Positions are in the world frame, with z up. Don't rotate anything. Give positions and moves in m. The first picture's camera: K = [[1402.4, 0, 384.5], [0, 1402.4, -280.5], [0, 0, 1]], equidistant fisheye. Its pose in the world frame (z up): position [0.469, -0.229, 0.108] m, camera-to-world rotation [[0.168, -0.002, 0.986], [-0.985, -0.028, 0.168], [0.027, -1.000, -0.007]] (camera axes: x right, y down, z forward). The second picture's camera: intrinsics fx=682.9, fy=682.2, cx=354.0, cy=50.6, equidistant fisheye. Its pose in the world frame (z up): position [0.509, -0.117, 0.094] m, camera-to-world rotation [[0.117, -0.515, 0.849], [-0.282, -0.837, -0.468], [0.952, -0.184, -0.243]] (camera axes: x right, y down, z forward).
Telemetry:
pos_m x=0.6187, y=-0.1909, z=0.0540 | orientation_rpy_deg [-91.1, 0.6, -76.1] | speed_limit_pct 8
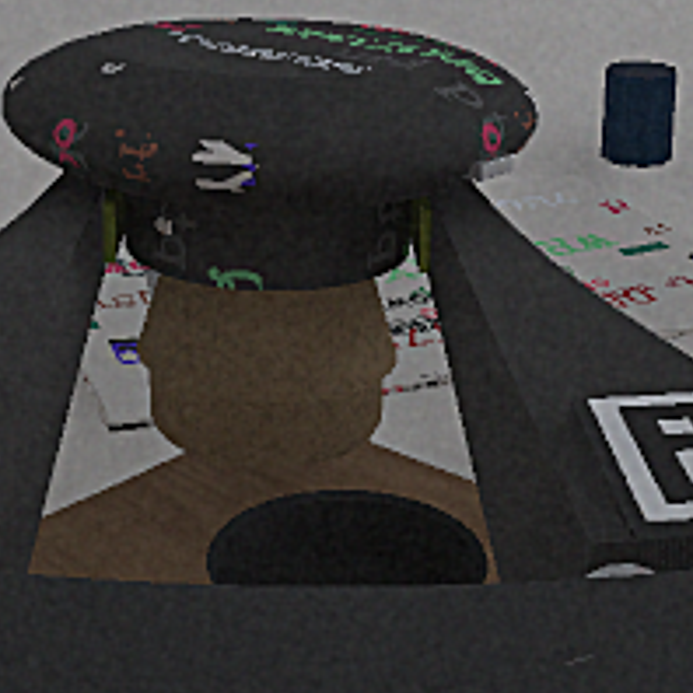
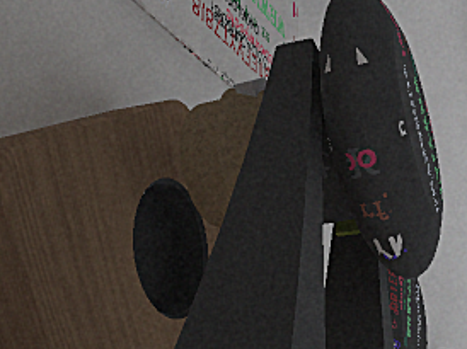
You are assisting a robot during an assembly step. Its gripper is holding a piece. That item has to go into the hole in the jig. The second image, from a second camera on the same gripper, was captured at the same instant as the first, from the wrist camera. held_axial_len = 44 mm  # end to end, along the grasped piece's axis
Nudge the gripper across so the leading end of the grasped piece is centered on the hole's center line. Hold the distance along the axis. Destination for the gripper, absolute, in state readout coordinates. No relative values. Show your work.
Now at x=0.6187, y=-0.1909, z=0.0540
Move by x=-0.0112, y=-0.0117, z=0.0000
x: 0.6187 - 0.0112 = 0.6075
y: -0.1909 - 0.0117 = -0.2026
z: 0.0540 + 0.0000 = 0.0540
Answer: x=0.6075, y=-0.2026, z=0.0540
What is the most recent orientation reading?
[-91.1, 0.6, -76.1]
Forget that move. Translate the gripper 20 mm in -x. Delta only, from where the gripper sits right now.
x=-0.0200, y=0.0000, z=0.0000
